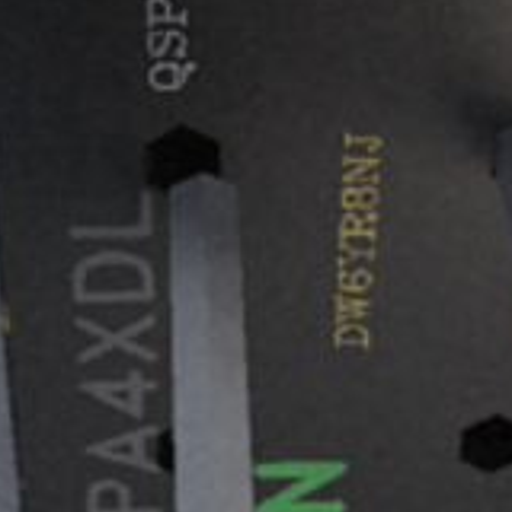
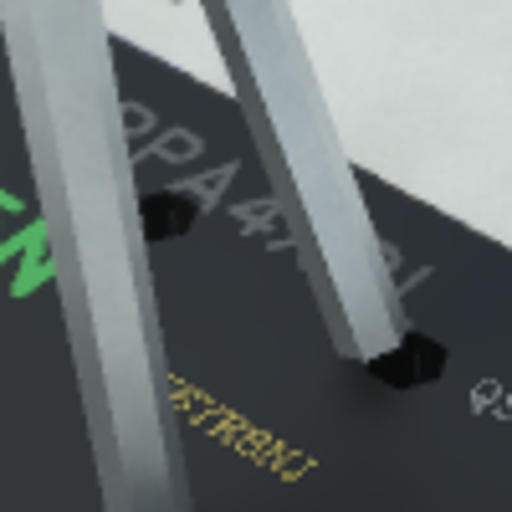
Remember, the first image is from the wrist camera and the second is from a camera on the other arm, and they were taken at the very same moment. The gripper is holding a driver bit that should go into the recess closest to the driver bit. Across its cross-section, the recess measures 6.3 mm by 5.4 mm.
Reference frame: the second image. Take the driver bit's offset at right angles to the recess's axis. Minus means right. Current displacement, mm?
2.3 mm
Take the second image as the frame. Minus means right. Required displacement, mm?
-2.3 mm
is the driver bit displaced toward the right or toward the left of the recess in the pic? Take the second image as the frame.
toward the left
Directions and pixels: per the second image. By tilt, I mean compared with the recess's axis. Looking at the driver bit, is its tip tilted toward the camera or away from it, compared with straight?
toward
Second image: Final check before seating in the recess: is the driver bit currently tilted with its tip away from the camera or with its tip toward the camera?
It is tilted with its tip 13° toward the camera.
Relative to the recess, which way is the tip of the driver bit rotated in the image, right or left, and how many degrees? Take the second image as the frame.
Right, 13 degrees
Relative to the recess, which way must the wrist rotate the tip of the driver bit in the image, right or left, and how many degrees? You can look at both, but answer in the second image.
Left, 13 degrees
